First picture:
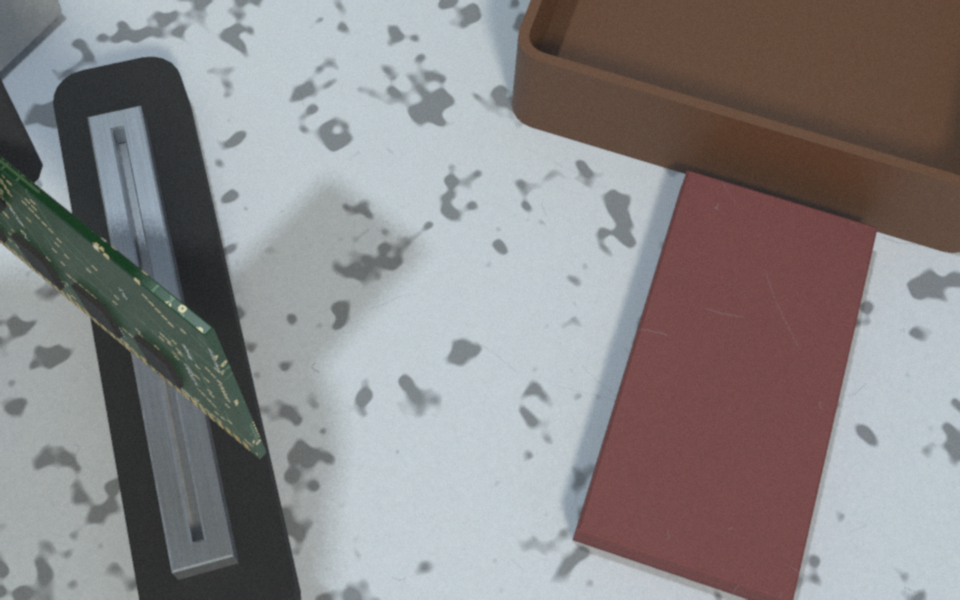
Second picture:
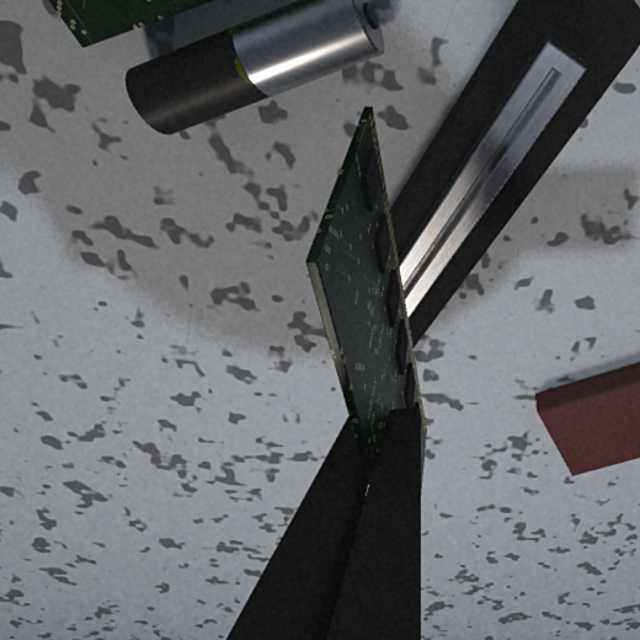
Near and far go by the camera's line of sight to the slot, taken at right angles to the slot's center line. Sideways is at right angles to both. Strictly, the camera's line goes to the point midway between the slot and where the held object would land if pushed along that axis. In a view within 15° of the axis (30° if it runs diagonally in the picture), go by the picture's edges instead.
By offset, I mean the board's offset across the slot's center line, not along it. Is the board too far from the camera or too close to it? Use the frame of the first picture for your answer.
Too close to the camera, by 5.1 mm.

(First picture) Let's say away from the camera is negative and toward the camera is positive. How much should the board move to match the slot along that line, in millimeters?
-5.1 mm

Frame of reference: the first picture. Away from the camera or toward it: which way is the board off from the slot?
toward

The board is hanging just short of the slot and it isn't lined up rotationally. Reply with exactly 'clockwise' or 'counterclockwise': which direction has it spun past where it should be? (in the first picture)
counterclockwise

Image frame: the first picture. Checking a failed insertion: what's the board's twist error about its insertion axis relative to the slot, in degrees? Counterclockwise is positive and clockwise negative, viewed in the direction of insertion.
35.1°

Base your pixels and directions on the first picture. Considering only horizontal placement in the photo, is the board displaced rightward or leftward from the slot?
It's displaced leftward.

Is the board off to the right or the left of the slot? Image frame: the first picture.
It's off to the left.

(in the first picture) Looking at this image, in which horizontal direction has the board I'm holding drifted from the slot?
To the left.
